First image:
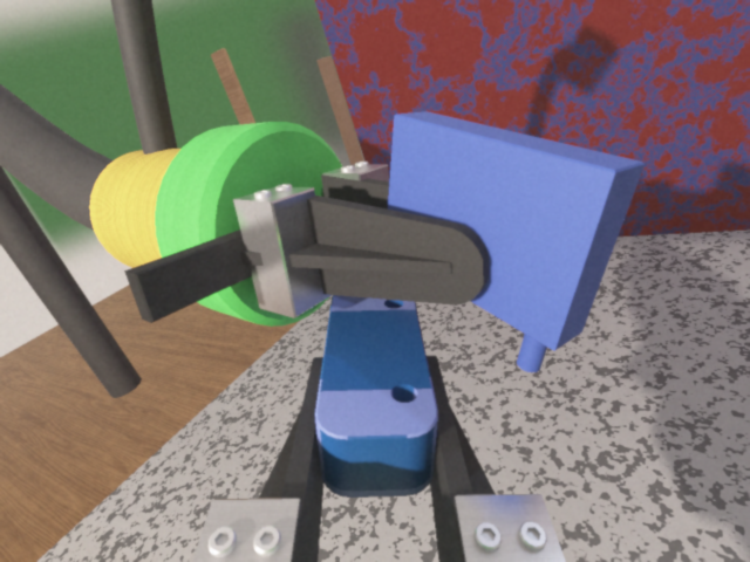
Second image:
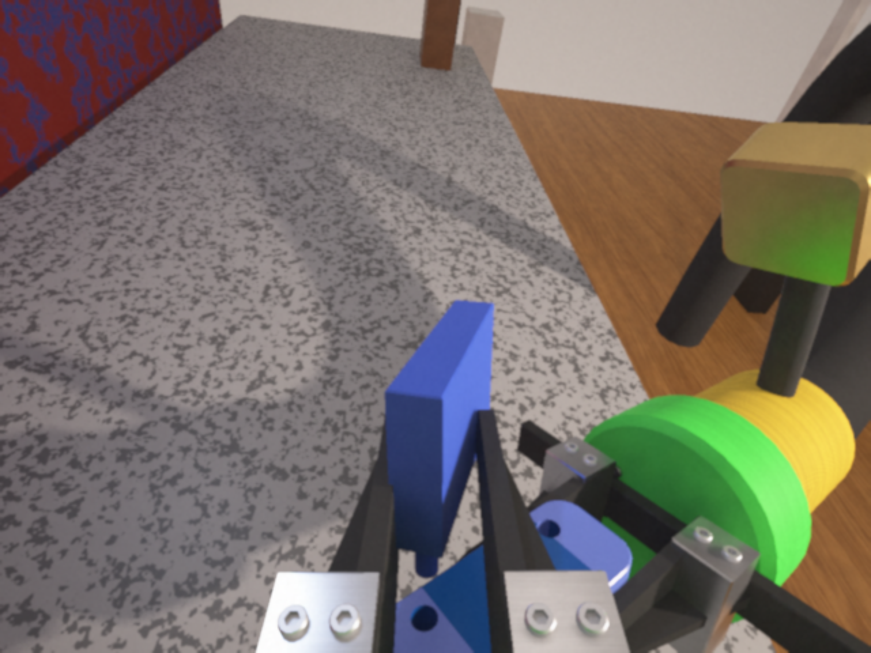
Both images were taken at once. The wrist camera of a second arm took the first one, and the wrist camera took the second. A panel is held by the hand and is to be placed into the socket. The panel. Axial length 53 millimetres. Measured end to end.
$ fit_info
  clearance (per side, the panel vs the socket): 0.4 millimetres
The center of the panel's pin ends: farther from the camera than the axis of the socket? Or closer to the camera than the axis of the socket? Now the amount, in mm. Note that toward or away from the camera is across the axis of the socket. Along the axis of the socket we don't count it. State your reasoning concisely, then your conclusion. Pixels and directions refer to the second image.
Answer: The second image: leading end at (448, 509), socket at (492, 569)
The first image: leading end at (462, 323), socket at (398, 341)
Let g be the gap along the axis, d the offset away from the second image's camera, and s the offset to the right in the second image
s ≈ -12.3 mm
In the second image it looks 13.8 mm out along the axis: 0.62 g + 0.78 d + 0.05 s = 13.8
In the first image it looks 5.4 mm out along the axis: 0.81 g - 0.36 d - 0.46 s = 5.4
Solving: g = 5.8 mm, d = 13.8 mm
Answer: farther, 13.8 mm
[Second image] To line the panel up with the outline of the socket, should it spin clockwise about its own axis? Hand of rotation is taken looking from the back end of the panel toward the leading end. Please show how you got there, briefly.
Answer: Across its leading end, its midline runs from (439, 507) to (458, 511)
Matched to the socket, that would run from (442, 503) to (455, 515)
So it's rolled about 37° counterclockwise
Answer: yes
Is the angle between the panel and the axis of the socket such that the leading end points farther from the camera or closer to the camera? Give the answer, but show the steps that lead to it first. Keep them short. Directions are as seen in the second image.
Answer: If it were straight, the panel would be seen about 44° from end-on
It's seen about 48° from end-on
Its back end leans 48 - 44 = 4° farther from the camera, so its leading end points closer to the camera
Answer: closer
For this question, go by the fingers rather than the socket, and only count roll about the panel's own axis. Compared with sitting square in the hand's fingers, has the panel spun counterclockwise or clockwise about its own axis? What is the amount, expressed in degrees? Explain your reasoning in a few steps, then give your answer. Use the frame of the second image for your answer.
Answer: Across its leading end, its midline runs from (439, 507) to (458, 511)
Square in the fingers, that would run from (438, 509) to (458, 509)
So it's rolled about 16° clockwise
Answer: clockwise, 16°
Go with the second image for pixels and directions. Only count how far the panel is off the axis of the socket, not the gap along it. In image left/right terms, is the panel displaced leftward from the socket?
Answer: Yes
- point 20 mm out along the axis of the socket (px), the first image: (399, 281)
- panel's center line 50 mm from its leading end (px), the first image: (496, 147)
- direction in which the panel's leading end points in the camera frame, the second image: [0.00, 0.93, 0.36]
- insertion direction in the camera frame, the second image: [0.01, 0.90, 0.44]
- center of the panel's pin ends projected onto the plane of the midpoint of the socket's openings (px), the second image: (448, 524)
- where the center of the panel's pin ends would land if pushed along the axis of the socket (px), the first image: (461, 340)
